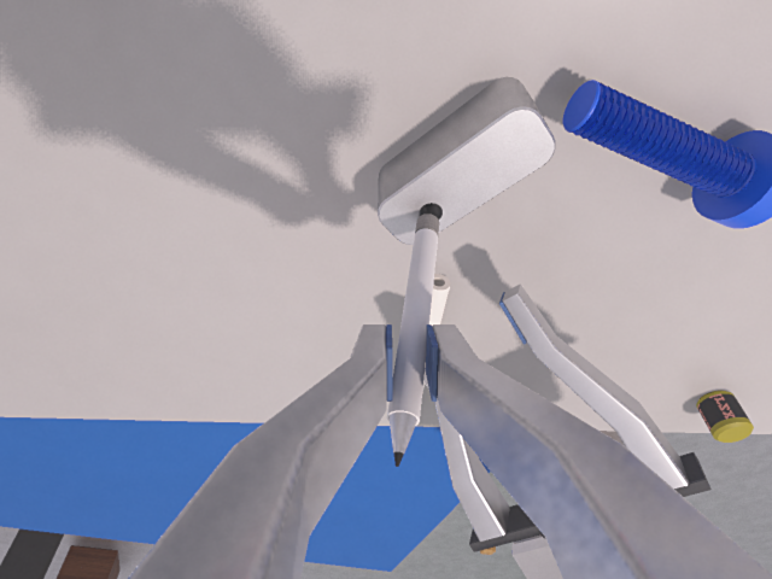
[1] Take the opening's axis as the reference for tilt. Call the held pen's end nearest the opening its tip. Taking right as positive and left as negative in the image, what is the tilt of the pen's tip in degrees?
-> 8°
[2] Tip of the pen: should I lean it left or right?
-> Left.
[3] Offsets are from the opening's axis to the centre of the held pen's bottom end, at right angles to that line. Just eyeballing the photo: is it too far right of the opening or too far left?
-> It's too far left.
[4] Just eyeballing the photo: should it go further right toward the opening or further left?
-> It should go further right.
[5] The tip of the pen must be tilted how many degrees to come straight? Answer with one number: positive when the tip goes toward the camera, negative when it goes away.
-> -3°
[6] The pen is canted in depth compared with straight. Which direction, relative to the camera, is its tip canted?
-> Toward the camera
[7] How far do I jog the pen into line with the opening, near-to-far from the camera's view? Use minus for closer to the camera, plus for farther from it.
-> -2 mm
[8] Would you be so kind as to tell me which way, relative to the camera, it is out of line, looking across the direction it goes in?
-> Away from the camera
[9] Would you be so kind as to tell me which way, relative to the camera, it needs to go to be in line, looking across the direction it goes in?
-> Toward the camera
